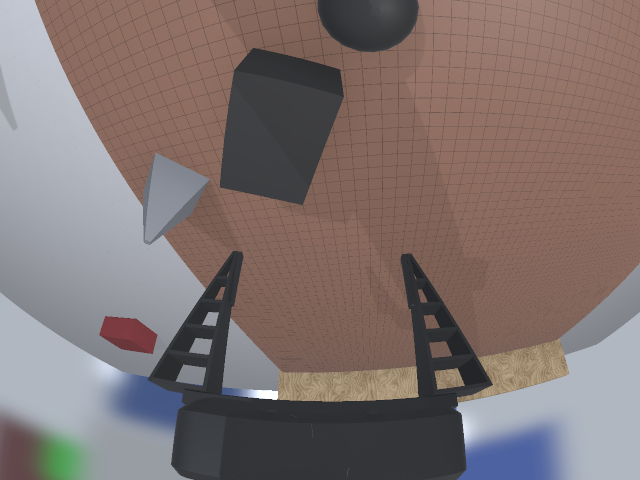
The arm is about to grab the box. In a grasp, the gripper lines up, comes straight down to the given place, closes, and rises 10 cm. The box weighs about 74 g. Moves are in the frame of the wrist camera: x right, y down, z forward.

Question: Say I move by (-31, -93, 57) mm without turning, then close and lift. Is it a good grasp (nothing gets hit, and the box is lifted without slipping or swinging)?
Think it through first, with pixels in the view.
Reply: Open fingertips: (226, 123) and (333, 121)
Their height above the table: 18 mm
Way in: clear.
The fingers overlap it by 34 mm from their tips.
Width at the pads: 66 mm
Once gripped, the pads press on it about 15° from head-on.
Weight: about 74 g
Center of mass: (277, 126), 0 mm horizontally from the middle of where it's gripped
The pads can hold that.
Answer: Yes
